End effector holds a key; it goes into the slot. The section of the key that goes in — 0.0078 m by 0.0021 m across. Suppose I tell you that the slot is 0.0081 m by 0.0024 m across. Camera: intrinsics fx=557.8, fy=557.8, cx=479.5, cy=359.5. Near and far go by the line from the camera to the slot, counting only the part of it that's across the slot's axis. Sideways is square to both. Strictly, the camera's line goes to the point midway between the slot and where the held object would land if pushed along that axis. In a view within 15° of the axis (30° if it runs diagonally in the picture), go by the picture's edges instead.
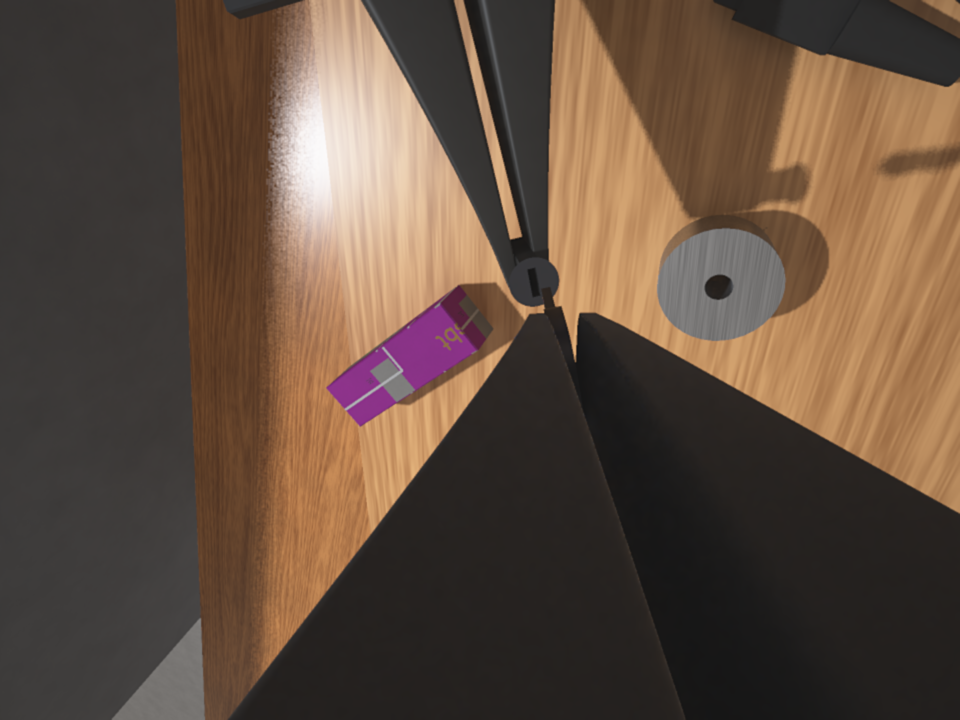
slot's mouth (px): (534, 282)
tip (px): (547, 299)
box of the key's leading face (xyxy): [542, 293, 552, 304]
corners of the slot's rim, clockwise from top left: (527, 269), (535, 267), (541, 295), (532, 297)
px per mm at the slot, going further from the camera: 3.5
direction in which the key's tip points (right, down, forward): [0.03, -0.43, 0.90]
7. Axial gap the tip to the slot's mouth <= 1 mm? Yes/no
no
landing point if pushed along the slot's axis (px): (531, 274)
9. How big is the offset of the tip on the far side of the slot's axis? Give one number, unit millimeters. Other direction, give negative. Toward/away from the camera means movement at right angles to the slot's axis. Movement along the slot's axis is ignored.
-2.3
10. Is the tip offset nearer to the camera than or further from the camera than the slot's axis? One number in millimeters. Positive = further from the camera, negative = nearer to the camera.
-2.3
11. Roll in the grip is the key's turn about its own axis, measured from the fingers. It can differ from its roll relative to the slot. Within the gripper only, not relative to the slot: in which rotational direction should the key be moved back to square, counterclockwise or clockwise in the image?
Clockwise
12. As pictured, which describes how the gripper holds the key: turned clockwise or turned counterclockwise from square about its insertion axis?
It's held turned counterclockwise from square.
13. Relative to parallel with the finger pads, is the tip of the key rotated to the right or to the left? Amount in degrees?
0 degrees
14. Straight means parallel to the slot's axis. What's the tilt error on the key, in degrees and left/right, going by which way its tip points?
6° right
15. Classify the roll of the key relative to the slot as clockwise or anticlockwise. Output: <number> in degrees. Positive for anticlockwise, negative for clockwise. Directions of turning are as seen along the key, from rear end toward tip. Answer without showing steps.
0
